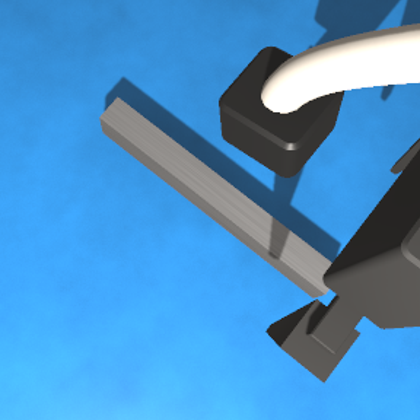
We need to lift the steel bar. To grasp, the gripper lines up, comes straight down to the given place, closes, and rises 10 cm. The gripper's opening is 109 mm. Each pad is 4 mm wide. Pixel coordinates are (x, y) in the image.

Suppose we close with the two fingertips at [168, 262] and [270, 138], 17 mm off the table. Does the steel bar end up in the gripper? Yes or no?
Yes
